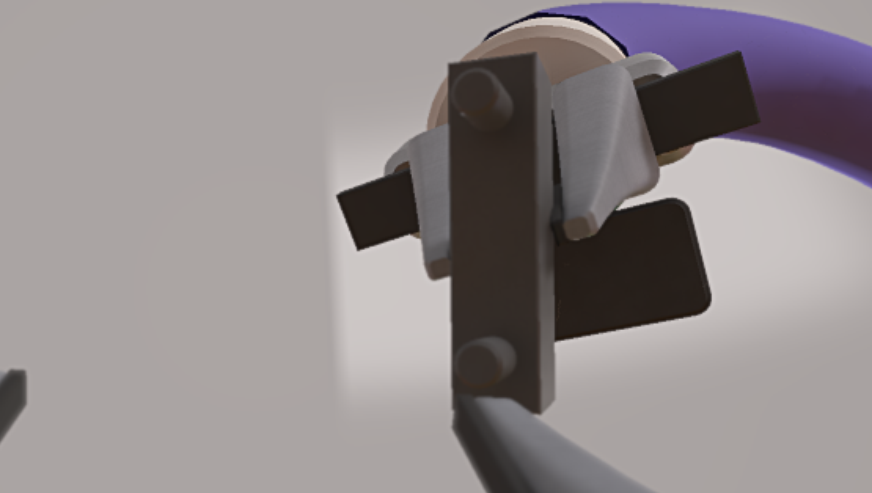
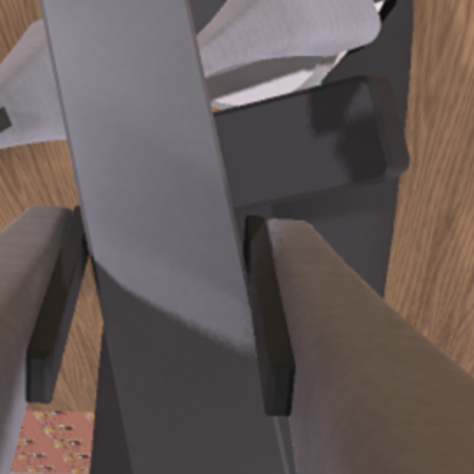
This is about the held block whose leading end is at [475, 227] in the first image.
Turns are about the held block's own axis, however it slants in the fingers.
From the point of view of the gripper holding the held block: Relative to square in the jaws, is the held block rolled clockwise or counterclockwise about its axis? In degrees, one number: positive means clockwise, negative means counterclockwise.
-15

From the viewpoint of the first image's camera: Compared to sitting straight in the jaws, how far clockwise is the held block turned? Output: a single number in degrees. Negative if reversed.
15

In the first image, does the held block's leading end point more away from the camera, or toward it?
toward
